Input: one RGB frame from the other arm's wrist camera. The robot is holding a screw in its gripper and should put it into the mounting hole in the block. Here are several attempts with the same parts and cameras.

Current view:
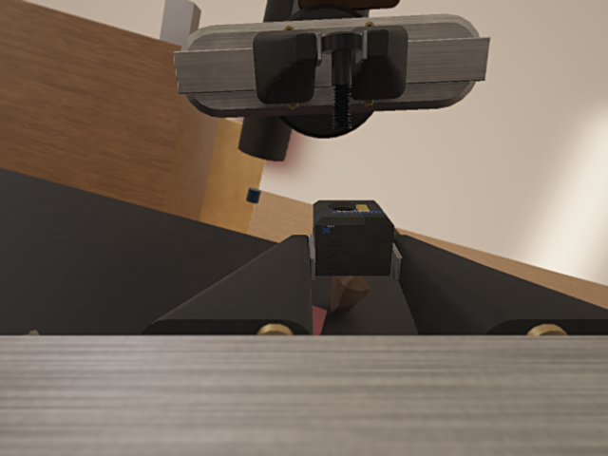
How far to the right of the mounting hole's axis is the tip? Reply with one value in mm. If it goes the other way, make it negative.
-1.3
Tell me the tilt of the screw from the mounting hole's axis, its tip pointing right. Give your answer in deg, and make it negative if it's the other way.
2
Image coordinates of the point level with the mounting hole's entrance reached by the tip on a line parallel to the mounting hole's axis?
[339, 197]
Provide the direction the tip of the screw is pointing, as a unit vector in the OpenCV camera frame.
[0.04, 0.94, 0.33]

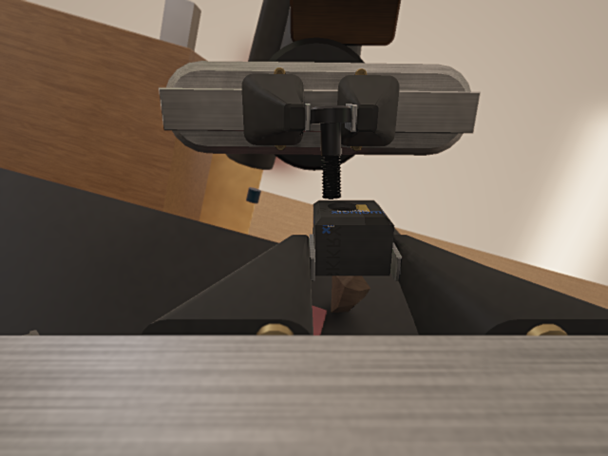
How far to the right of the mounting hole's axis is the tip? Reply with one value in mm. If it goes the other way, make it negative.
-3.5
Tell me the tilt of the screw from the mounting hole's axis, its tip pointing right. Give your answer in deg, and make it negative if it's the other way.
2
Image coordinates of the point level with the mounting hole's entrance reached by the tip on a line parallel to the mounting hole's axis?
[331, 205]
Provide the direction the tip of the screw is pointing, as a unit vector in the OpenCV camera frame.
[0.04, 0.96, 0.27]

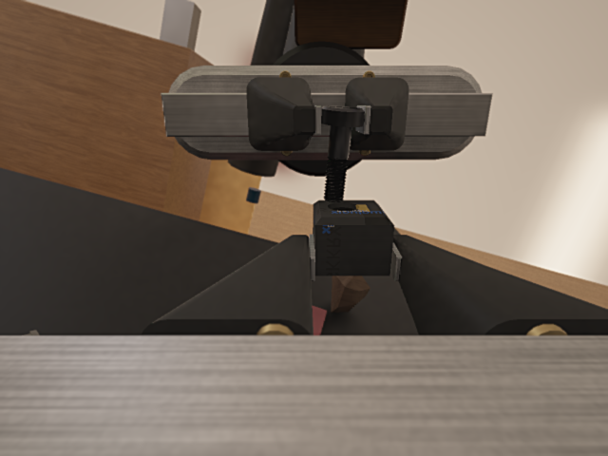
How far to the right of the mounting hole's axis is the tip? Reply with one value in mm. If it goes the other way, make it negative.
-3.0
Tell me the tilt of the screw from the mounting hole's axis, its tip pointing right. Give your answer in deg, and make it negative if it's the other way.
-4
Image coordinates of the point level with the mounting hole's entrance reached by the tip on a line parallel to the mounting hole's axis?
[333, 207]
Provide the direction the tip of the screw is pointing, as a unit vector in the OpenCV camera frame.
[-0.07, 0.92, 0.39]

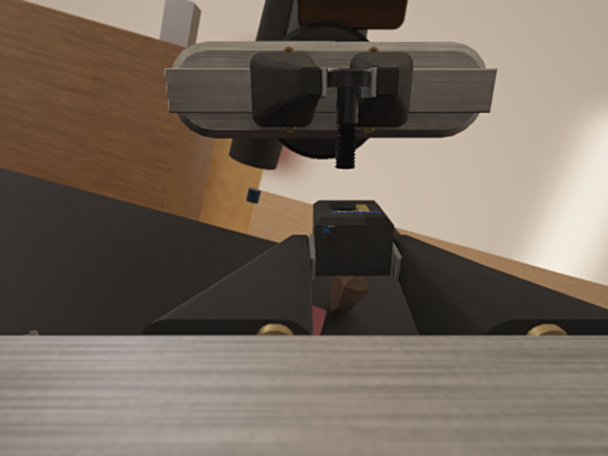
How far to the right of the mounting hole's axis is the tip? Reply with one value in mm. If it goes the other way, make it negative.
0.0
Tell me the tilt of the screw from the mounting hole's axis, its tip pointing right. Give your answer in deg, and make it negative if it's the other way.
0
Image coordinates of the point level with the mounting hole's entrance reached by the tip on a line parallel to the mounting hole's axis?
[343, 206]
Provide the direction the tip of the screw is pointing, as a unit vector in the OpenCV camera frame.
[0.00, 0.94, 0.33]

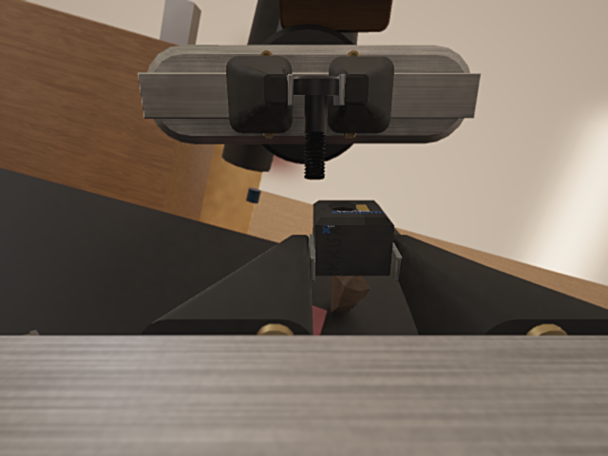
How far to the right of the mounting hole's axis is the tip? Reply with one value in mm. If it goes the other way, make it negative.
-8.3
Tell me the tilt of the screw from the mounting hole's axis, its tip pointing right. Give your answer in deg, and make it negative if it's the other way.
0
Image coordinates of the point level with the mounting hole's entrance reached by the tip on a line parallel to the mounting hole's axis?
[314, 211]
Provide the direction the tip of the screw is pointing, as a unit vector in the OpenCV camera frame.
[-0.01, 0.94, 0.33]

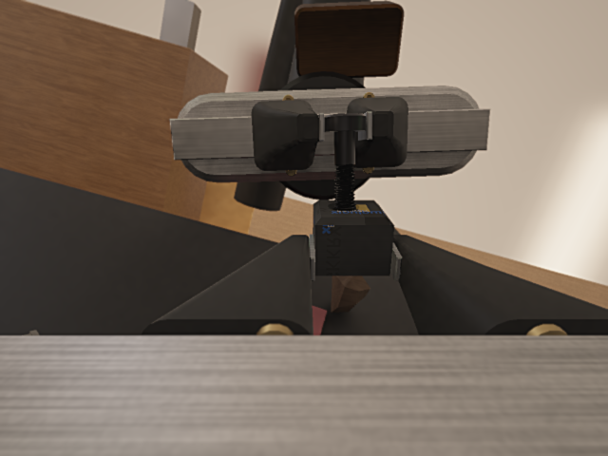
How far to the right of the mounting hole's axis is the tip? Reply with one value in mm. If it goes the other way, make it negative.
0.5
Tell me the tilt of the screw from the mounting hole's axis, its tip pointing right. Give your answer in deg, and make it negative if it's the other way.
3
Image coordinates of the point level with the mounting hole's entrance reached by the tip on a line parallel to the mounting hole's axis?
[344, 209]
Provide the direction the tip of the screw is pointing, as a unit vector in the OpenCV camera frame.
[0.03, 0.98, 0.22]
